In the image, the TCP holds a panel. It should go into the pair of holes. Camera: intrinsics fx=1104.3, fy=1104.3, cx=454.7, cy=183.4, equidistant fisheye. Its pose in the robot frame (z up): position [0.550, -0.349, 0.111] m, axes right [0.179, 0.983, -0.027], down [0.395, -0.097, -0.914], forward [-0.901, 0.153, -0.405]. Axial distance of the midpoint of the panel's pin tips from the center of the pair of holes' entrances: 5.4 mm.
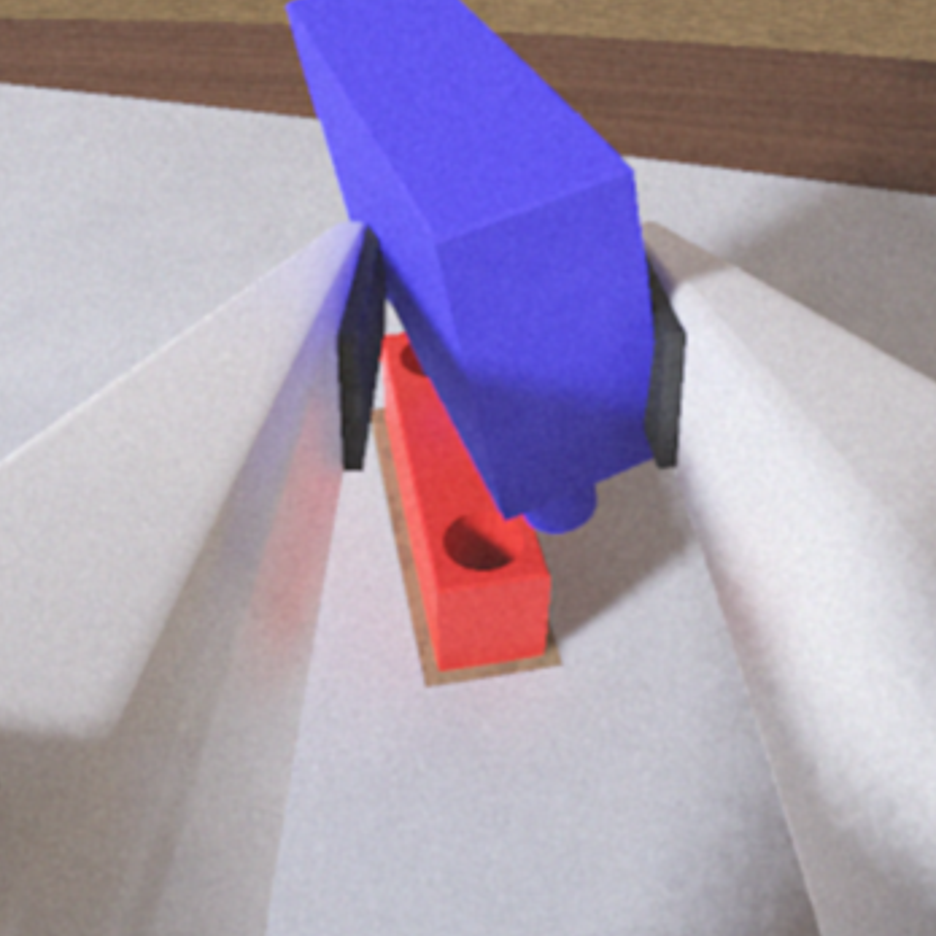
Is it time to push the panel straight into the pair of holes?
No. Swing the panel's tail end 10° right and 3° away from the camera, pivoting on its leading end. Twist it 9° clockwise, as seen from its tail end. Shift the panel 6.2 mm left and 0.6 mm away from the camera. Then guide it straight in.
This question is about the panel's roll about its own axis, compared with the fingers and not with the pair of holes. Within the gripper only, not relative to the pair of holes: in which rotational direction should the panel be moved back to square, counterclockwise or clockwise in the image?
Clockwise
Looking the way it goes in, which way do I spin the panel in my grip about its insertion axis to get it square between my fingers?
Clockwise
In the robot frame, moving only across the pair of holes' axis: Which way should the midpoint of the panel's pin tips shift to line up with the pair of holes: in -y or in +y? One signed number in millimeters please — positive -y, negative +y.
6.0
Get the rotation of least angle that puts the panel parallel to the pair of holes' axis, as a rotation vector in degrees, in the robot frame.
[-11, 0, 1]
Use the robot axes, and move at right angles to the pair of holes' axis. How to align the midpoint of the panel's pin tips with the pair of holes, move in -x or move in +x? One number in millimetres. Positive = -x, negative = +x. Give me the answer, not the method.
1.8
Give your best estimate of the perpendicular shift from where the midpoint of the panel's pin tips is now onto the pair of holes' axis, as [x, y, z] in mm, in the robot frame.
[-1.8, -6.0, 0.2]
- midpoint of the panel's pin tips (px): (504, 413)
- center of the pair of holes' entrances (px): (455, 440)
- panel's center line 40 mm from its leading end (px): (443, 147)
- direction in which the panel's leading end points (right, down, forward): [0.19, 0.82, 0.54]
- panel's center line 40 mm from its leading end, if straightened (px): (512, 133)
